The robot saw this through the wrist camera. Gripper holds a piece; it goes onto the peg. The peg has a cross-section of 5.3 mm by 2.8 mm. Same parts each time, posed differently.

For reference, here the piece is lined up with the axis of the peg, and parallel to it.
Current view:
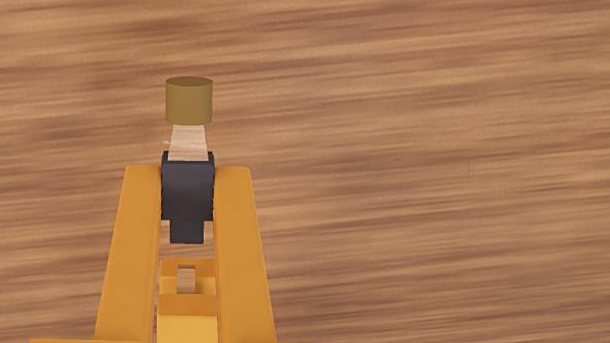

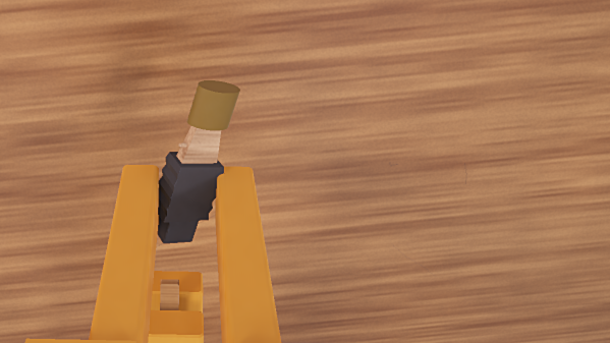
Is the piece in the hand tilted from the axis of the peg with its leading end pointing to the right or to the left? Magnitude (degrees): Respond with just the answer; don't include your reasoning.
Left, 14 deg

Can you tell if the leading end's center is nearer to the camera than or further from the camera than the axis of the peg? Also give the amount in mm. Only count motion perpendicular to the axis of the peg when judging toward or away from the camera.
Further, 9.0 mm

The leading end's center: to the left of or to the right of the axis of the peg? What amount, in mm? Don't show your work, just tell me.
Right, 0.8 mm

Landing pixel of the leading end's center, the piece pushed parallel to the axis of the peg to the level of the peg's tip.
[172, 261]

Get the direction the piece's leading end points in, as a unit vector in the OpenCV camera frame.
[-0.26, 0.91, 0.33]

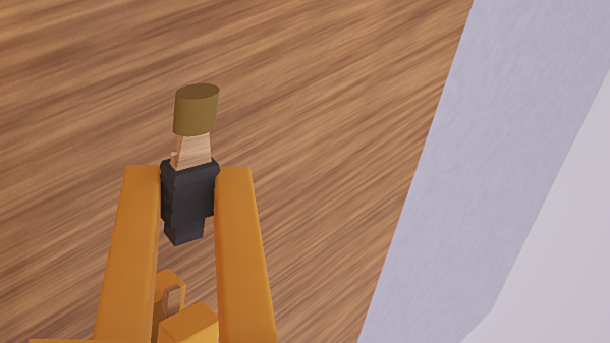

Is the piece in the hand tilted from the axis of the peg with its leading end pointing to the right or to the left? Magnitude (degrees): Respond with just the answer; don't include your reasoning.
Right, 1 deg

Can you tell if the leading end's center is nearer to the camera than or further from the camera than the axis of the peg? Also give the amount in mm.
Nearer, 2.1 mm

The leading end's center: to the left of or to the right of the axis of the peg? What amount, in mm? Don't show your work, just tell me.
Right, 1.2 mm

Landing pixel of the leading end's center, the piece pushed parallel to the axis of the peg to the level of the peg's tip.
[176, 293]

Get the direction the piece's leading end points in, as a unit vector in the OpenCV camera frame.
[-0.08, 0.89, 0.45]

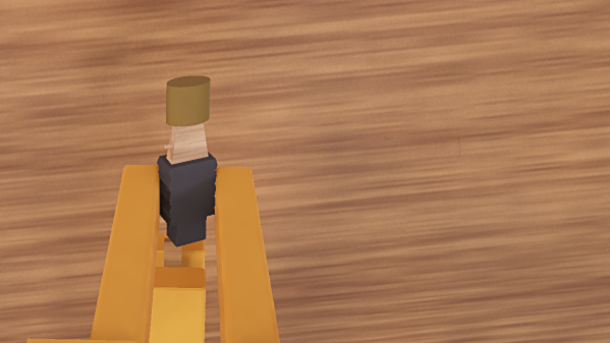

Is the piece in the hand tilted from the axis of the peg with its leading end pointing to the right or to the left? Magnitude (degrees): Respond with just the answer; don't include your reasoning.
0 deg

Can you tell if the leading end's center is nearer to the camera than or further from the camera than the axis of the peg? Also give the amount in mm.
Nearer, 2.0 mm

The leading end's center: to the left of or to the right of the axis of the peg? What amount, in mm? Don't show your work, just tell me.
Right, 3.8 mm

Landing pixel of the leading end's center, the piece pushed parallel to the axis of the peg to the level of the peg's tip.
[185, 243]

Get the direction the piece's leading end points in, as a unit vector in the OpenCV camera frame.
[-0.01, 0.95, 0.32]
